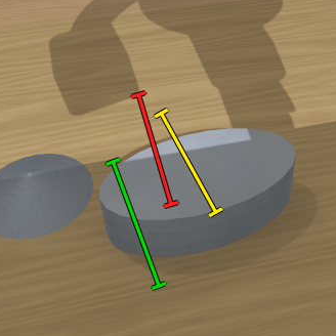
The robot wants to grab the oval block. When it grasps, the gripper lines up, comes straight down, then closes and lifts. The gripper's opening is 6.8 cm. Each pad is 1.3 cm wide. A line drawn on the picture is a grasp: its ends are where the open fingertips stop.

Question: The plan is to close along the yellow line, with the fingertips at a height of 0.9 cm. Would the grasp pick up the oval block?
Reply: No
